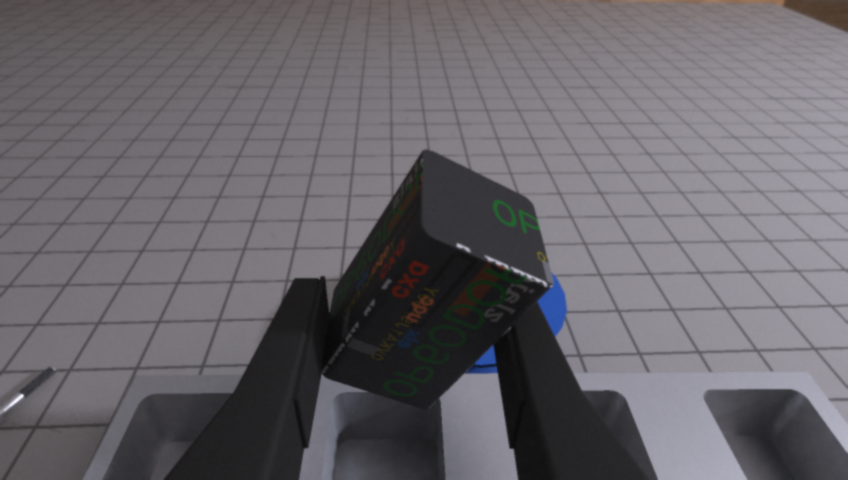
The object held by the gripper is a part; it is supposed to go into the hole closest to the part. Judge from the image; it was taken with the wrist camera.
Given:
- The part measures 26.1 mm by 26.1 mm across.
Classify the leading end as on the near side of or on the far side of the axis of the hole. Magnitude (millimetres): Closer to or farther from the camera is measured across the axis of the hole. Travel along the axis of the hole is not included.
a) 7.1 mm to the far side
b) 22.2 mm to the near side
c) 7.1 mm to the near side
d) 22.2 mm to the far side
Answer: a
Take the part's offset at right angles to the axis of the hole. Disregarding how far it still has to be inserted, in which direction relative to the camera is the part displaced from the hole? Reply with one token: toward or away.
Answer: away
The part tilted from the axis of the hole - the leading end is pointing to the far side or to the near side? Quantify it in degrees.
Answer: 6° to the far side
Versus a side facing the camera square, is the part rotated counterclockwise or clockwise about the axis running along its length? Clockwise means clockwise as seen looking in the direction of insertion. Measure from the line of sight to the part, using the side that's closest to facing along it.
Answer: counterclockwise
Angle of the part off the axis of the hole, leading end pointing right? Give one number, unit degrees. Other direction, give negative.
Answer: -27
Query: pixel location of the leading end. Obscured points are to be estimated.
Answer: (381, 344)
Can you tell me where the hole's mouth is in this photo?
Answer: (385, 439)
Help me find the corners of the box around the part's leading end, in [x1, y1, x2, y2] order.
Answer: [317, 283, 432, 412]
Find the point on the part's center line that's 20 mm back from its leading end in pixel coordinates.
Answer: (424, 289)
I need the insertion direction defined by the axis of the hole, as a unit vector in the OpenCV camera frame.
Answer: [-0.02, 0.80, 0.59]
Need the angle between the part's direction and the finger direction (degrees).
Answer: 87
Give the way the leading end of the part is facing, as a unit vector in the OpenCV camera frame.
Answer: [-0.49, 0.67, 0.56]
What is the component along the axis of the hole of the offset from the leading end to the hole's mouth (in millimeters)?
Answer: 25.9
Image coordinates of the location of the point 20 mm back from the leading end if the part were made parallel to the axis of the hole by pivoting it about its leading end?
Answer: (378, 276)
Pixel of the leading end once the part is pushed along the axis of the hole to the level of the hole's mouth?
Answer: (383, 414)
